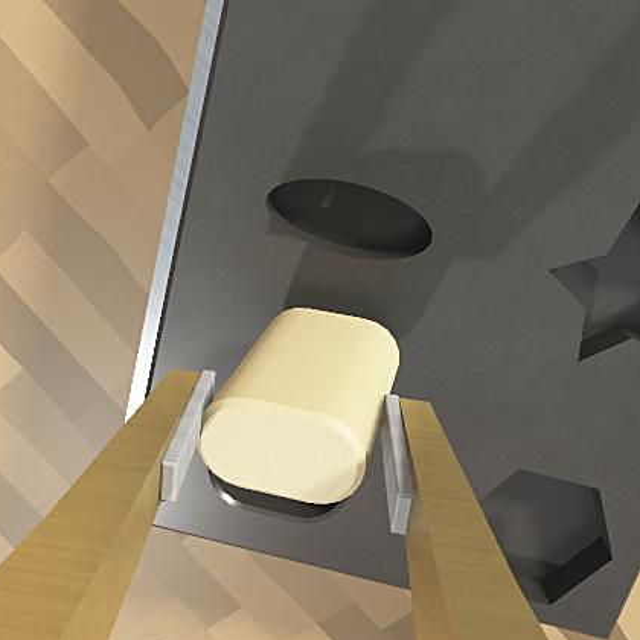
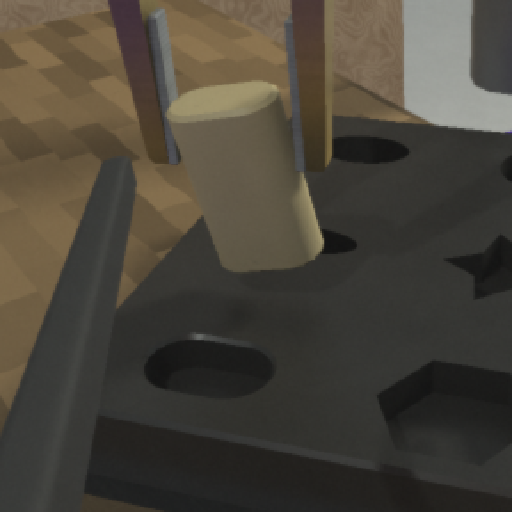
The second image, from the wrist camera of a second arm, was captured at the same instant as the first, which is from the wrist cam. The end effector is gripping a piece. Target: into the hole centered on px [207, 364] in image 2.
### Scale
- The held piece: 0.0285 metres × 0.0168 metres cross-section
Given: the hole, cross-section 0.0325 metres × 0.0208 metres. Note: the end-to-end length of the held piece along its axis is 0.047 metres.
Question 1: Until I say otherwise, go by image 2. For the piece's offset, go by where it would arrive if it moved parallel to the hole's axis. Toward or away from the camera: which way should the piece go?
Toward the camera
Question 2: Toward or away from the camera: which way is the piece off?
Away from the camera
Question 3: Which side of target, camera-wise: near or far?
Far.
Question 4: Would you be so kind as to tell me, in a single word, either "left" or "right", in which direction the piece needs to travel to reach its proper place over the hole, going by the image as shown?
left
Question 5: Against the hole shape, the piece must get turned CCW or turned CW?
CW
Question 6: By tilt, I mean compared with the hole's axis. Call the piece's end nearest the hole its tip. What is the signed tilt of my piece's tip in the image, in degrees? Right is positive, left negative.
10.8°
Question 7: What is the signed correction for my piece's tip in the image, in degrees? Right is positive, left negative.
-10.8°
